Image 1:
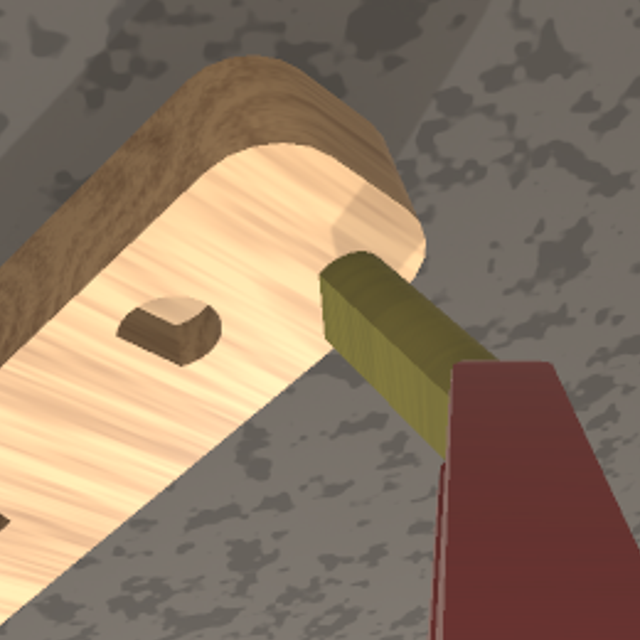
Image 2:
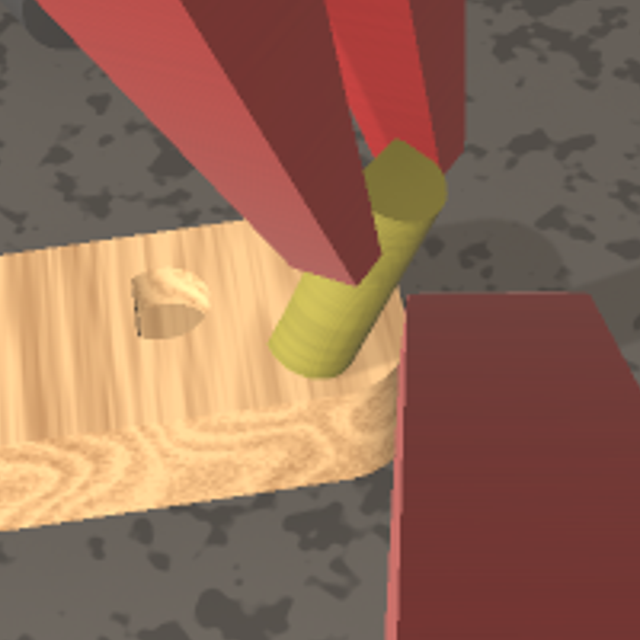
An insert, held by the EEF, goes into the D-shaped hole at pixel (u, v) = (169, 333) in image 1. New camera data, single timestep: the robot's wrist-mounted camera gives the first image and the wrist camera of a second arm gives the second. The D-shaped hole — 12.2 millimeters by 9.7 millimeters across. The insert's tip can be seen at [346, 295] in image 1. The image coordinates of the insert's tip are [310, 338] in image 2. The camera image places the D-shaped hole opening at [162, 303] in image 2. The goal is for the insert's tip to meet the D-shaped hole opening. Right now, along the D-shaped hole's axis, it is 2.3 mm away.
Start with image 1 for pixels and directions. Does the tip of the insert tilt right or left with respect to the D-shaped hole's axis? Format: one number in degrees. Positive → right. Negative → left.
-20.6
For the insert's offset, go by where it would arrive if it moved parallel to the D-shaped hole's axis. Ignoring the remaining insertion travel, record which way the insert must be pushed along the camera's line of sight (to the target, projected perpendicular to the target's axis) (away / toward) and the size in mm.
Away, 1.6 mm
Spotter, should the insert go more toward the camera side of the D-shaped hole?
No
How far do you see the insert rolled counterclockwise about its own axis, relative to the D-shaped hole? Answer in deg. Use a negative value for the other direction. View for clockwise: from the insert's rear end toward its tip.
-42.8
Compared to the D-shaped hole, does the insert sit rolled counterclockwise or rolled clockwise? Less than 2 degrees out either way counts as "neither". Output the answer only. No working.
clockwise
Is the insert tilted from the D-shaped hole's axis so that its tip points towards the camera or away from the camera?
away
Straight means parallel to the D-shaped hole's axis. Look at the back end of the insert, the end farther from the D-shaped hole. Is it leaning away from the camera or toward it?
Toward it
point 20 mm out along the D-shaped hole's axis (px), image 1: [190, 476]
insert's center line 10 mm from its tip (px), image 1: [396, 342]
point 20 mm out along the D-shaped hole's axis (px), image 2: [143, 191]
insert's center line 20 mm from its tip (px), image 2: [362, 242]
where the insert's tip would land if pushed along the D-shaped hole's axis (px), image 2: [311, 350]
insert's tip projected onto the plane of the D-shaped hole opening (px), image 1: [341, 281]
